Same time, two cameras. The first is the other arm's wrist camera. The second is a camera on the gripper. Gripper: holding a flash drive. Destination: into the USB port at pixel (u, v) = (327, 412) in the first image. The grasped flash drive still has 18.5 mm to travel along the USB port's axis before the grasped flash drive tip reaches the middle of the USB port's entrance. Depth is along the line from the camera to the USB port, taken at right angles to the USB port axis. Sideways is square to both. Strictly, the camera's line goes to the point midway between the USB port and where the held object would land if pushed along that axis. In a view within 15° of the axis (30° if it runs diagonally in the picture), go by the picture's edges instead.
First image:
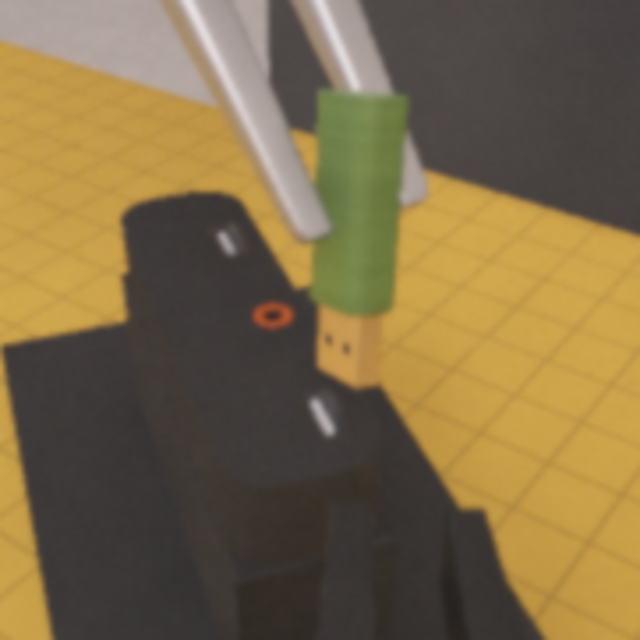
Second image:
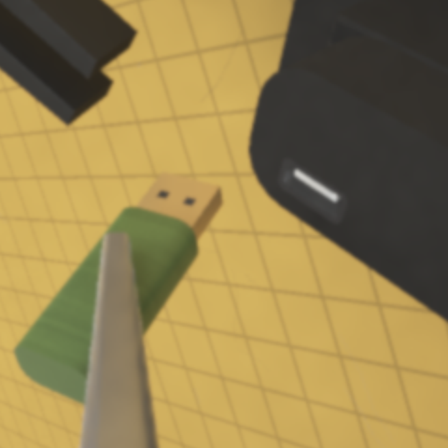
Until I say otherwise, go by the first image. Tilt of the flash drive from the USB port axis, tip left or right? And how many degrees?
left, 2 degrees
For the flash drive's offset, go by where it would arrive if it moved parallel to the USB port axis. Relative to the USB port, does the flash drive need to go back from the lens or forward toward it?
Back from the lens, 12.8 mm.
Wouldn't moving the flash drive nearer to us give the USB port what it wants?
No
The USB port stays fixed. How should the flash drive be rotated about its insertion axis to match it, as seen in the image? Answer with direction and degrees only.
clockwise 11 degrees
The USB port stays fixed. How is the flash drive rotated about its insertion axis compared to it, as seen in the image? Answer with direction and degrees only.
counterclockwise 11 degrees
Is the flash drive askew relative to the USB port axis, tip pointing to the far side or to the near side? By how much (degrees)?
near side, 19 degrees
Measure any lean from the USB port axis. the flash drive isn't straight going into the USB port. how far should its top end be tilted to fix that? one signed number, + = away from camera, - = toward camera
-19°
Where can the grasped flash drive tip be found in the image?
x=347, y=375
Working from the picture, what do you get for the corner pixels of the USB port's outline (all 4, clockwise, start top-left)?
x=303, y=395, x=328, y=389, x=351, y=430, x=325, y=436
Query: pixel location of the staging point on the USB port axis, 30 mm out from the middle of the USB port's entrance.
x=328, y=274
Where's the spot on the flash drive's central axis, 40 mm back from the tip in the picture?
x=360, y=127
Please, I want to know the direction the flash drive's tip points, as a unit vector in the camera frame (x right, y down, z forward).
[-0.04, 0.95, 0.31]
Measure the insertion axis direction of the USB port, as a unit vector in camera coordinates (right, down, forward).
[0.00, 0.80, 0.60]
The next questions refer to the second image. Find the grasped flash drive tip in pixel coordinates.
x=192, y=186
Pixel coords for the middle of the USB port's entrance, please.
x=311, y=190
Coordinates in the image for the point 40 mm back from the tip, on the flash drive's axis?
x=73, y=351
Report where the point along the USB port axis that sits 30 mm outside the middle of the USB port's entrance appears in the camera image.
x=200, y=260
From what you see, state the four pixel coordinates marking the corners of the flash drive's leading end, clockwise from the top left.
x=162, y=170, x=221, y=185, x=223, y=203, x=166, y=188
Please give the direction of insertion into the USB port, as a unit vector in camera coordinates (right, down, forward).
[0.76, -0.36, 0.54]
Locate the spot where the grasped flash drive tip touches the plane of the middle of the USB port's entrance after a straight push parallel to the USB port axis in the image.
x=258, y=149
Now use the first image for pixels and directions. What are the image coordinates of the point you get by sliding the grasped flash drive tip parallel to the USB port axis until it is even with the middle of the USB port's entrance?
x=345, y=459
